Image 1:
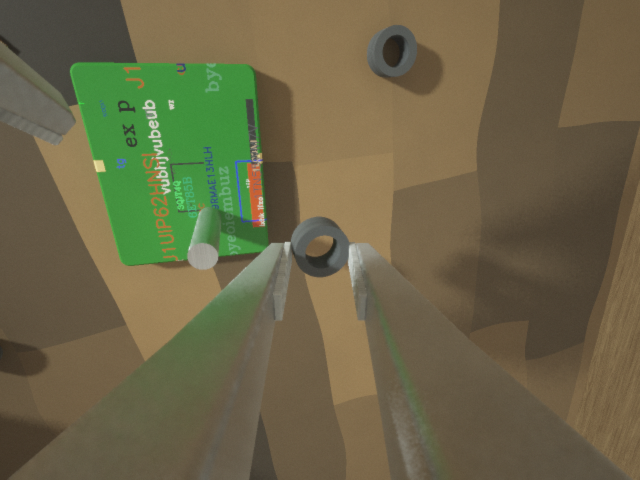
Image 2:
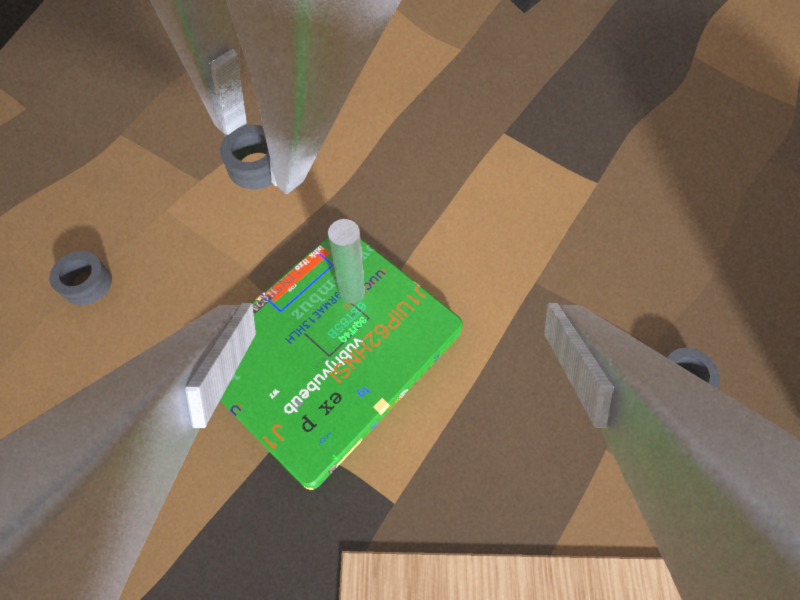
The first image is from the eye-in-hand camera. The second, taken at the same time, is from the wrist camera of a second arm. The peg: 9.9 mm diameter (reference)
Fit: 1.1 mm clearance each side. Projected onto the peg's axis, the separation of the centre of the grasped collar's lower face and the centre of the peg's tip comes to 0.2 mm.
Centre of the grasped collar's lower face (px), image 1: (316, 241)
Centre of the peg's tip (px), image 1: (202, 256)
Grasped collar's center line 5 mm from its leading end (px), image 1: (320, 247)
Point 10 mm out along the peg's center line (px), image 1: (200, 270)
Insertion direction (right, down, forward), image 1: [-0.23, -0.38, 0.89]
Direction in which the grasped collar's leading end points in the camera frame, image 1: [-0.23, -0.38, 0.89]
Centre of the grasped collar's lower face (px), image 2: (256, 167)
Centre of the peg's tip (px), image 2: (343, 232)
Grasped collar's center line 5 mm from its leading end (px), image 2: (253, 156)
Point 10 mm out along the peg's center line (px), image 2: (341, 213)
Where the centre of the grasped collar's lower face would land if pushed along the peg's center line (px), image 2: (256, 167)
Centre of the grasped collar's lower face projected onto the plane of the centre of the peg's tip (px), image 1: (316, 241)
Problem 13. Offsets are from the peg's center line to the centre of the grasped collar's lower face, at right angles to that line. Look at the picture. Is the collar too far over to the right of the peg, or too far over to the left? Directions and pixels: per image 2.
left
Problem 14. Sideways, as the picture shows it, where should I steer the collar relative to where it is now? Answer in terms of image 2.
Further right
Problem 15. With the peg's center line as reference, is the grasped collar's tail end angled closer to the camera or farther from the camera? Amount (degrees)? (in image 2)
0 deg
